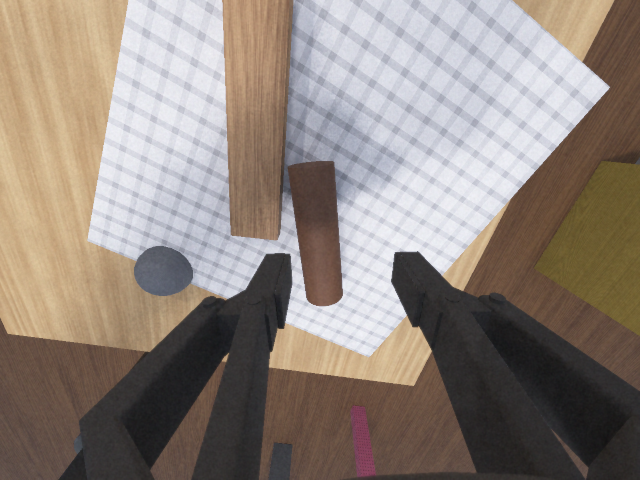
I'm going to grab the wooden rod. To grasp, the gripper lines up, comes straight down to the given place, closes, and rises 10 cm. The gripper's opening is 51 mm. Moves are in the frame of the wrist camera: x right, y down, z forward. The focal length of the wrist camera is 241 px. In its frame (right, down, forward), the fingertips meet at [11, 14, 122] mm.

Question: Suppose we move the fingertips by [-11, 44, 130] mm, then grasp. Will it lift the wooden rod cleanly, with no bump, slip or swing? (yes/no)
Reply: no

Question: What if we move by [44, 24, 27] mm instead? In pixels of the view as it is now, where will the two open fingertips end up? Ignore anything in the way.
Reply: [367, 302] and [450, 301]

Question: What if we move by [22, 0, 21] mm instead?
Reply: [332, 264] and [418, 263]
